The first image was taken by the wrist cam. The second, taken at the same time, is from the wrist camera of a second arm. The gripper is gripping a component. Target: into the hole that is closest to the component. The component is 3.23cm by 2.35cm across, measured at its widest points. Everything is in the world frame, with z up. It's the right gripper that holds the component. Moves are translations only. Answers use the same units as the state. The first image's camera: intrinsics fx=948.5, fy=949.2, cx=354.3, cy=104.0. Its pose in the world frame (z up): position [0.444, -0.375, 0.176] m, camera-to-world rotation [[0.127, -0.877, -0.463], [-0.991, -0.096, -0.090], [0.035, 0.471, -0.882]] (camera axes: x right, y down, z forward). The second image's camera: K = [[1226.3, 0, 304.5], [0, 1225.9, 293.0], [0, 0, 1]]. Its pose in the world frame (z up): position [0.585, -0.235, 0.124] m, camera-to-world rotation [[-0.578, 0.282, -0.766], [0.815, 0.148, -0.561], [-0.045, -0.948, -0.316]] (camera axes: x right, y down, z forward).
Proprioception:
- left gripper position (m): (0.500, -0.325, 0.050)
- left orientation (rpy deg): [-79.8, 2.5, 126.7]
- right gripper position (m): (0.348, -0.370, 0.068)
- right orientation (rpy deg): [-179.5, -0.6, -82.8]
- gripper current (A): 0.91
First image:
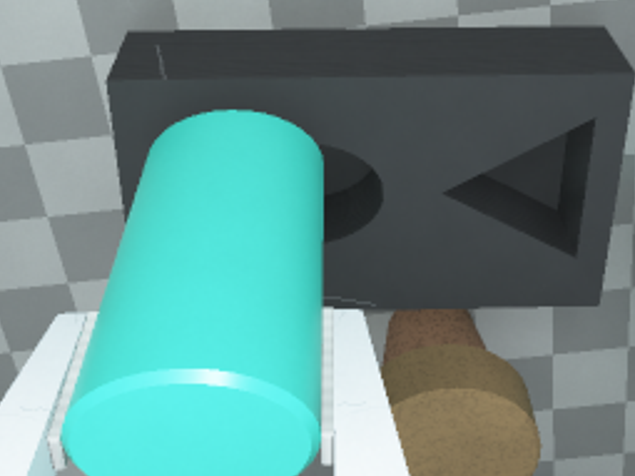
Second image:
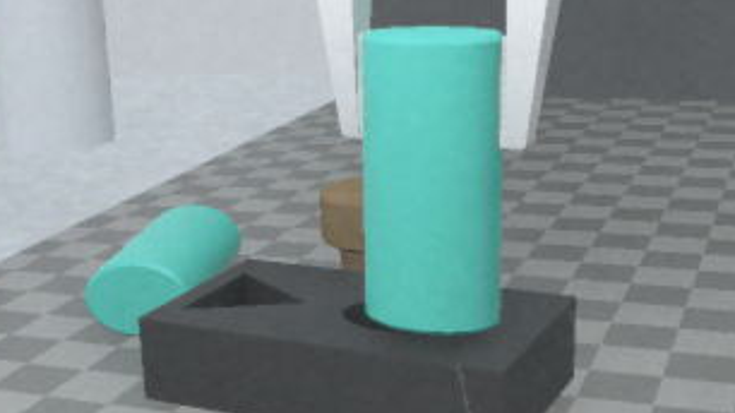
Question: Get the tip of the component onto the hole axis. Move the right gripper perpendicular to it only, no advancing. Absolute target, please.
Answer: (0.339, -0.383, 0.068)
